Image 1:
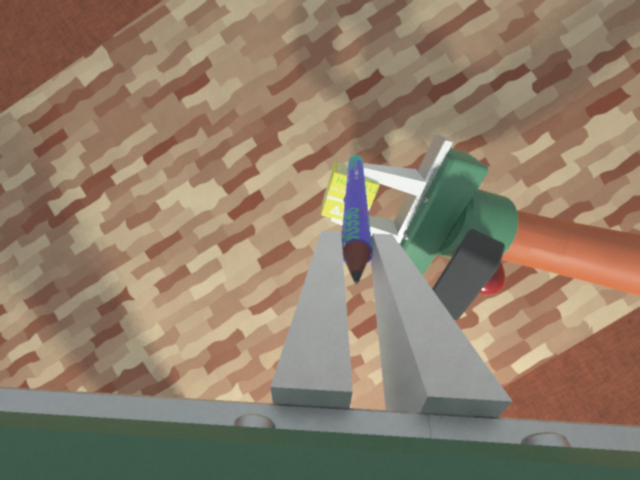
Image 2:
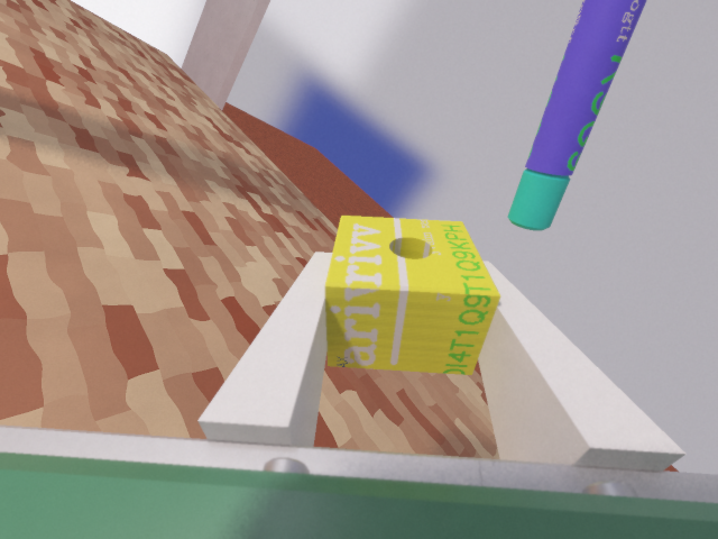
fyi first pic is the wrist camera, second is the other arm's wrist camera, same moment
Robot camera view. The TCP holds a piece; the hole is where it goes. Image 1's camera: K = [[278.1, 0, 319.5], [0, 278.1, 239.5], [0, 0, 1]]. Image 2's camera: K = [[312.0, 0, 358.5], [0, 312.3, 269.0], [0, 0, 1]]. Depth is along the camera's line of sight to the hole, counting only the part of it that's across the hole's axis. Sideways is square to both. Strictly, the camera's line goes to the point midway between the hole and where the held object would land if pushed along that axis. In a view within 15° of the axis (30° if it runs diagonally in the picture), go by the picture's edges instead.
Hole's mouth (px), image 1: (350, 199)
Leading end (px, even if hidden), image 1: (355, 162)
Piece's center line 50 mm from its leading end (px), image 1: (355, 184)
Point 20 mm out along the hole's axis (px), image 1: (351, 212)
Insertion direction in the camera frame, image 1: [0.04, -0.55, 0.84]
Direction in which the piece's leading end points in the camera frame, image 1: [0.11, -0.47, 0.87]
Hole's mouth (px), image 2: (410, 247)
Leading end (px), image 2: (527, 224)
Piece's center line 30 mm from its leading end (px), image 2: (579, 88)
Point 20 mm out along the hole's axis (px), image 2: (422, 165)
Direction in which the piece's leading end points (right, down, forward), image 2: [-0.10, 0.87, 0.49]
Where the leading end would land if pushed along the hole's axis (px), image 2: (520, 241)
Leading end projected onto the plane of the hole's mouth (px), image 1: (355, 160)

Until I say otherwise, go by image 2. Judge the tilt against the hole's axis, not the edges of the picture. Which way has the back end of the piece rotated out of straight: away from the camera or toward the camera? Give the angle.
Away from the camera, 6°

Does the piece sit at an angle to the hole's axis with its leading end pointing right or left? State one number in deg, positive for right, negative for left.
-2

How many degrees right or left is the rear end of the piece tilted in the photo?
2° right.

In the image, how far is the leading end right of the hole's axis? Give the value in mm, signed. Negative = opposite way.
+26

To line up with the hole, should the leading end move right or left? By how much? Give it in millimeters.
Left, 26 mm

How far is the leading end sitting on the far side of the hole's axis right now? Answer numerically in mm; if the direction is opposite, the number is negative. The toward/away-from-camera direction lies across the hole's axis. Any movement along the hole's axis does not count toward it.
+16

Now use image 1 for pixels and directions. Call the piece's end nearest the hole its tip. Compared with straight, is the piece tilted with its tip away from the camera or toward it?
It's tilted with its tip away from the camera.

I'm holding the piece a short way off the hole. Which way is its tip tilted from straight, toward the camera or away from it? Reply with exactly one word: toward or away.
away

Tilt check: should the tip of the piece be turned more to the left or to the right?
left

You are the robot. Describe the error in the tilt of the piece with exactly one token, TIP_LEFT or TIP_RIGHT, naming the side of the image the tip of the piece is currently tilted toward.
TIP_RIGHT
